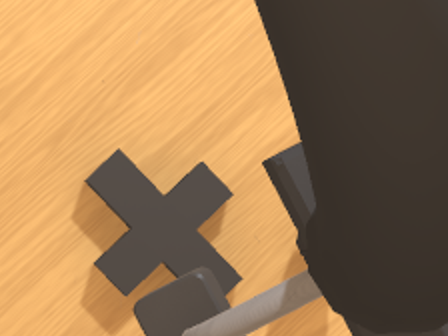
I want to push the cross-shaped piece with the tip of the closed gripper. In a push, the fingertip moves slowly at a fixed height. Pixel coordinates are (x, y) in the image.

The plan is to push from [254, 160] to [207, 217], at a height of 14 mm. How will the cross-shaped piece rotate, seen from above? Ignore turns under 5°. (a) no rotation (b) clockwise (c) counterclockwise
b
